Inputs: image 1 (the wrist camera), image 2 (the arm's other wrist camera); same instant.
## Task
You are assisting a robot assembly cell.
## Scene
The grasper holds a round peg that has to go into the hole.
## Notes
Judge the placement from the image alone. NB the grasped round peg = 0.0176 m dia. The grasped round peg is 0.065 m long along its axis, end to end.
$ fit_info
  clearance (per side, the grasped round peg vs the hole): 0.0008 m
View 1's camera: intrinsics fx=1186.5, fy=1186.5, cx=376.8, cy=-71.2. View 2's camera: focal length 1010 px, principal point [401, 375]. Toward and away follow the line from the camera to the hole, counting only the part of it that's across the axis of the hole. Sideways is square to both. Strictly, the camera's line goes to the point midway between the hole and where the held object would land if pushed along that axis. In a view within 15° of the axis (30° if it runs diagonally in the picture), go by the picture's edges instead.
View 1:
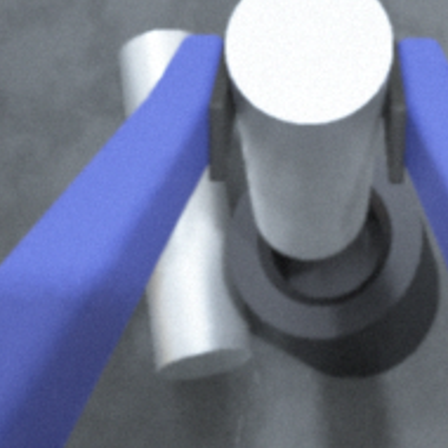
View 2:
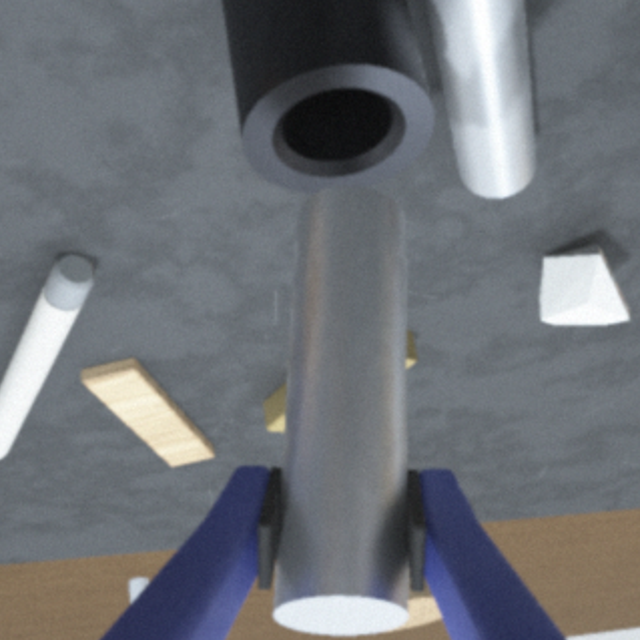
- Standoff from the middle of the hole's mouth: 17.5 mm
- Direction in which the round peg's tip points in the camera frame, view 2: [0.00, -0.87, 0.49]
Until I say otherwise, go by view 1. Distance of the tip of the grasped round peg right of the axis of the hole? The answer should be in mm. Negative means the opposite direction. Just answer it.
0.8
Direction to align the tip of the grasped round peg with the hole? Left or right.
Left
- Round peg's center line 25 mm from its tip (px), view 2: [347, 353]
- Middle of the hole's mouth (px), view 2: [339, 134]
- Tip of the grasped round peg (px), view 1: [310, 201]
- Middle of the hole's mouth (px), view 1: [324, 236]
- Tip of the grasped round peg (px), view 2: [351, 221]
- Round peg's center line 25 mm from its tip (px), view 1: [310, 154]
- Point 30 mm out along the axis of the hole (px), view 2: [368, 284]
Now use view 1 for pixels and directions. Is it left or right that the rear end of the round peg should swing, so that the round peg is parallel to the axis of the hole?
Left
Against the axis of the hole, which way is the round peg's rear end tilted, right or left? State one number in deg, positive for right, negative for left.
7
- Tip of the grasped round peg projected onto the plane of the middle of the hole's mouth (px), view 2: [334, 136]
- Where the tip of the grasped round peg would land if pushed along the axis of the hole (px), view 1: [329, 234]
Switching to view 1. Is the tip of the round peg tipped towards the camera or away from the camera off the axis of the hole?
Away
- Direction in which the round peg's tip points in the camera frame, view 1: [-0.05, 0.46, 0.89]
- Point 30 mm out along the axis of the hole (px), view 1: [289, 177]
